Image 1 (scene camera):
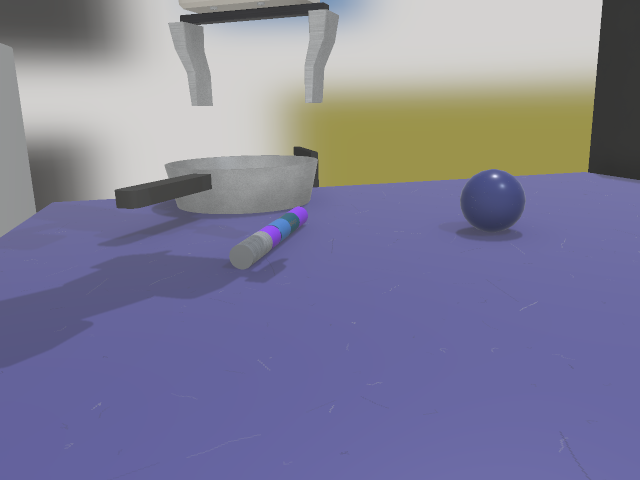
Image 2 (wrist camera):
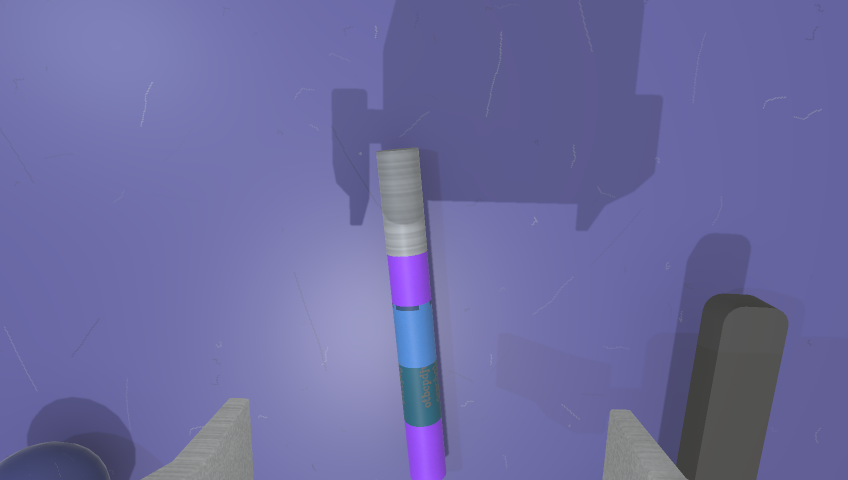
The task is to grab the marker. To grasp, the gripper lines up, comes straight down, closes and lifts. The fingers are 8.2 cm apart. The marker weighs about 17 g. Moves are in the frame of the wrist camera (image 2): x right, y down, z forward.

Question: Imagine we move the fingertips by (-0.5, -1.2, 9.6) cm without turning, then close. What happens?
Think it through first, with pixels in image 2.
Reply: Open fingertips: (315, 325) and (513, 331)
Their height above the table: 0.6 cm
Way in: clear.
The fingers overlap it by 1.0 cm from their tips.
Width at the pads: 1.7 cm
Once gripped, the pads press on it head-on.
Weight: about 17 g
Center of mass: (413, 321), 0.4 cm horizontally from the middle of where it's gripped
The pads can hold that.
Answer: It's held firmly, and lifts cleanly.
